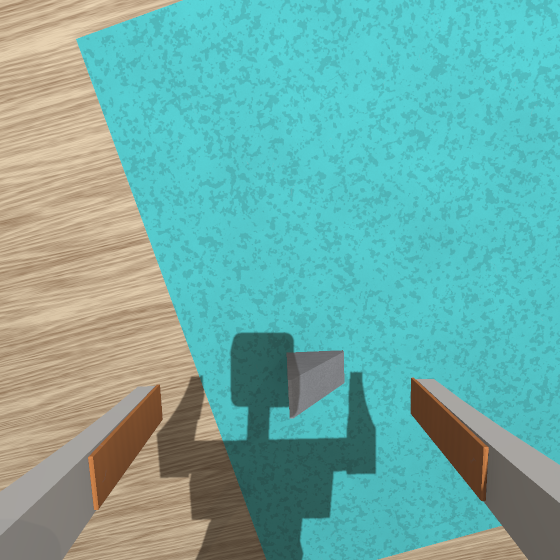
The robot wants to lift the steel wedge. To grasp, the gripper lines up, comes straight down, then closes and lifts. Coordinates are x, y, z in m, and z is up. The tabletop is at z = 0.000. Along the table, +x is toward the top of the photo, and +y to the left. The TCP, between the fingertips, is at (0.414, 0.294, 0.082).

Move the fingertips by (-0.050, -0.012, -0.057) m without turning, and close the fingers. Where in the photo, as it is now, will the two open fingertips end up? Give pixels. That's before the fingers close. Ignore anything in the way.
(223, 424) and (380, 421)

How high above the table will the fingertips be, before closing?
0.025 m

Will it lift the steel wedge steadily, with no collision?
No

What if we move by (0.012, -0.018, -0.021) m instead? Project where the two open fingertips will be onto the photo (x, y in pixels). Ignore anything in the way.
(217, 353) and (428, 347)

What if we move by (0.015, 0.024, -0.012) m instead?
(118, 355) and (344, 349)

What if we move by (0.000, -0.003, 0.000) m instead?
(168, 401) and (416, 395)

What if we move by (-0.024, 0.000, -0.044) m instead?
(197, 398) and (370, 393)
